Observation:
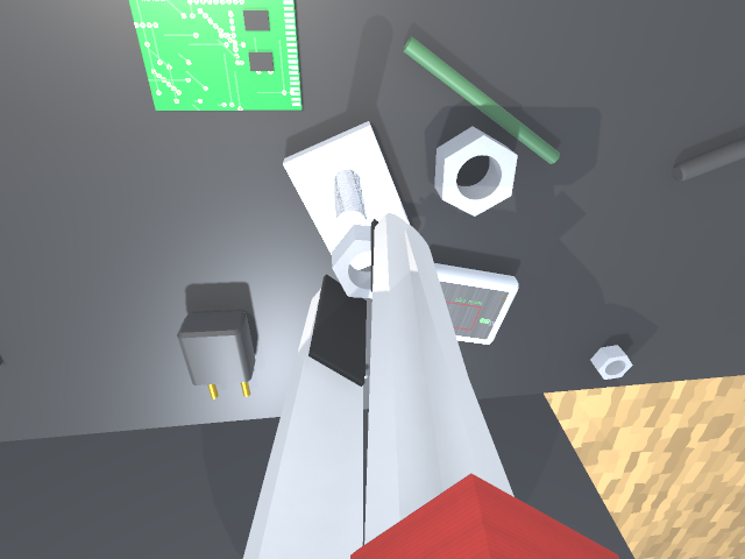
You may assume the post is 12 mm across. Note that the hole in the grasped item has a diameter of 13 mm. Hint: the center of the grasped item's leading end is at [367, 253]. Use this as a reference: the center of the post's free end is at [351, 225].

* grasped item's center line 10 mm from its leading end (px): [370, 270]
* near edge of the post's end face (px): [349, 210]
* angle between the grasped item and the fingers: 5 degrees
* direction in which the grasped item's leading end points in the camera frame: [-0.08, -0.53, 0.84]
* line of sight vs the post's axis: 25 degrees
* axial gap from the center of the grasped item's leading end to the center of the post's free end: 0.025 m
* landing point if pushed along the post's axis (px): [362, 220]

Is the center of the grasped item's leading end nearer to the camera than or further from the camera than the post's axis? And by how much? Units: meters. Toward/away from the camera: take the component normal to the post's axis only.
nearer, 0.001 m

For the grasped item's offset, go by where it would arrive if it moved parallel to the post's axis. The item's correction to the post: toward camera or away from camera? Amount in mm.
Away from camera, 1 mm.

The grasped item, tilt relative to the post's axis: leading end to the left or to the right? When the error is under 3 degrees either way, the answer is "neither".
neither
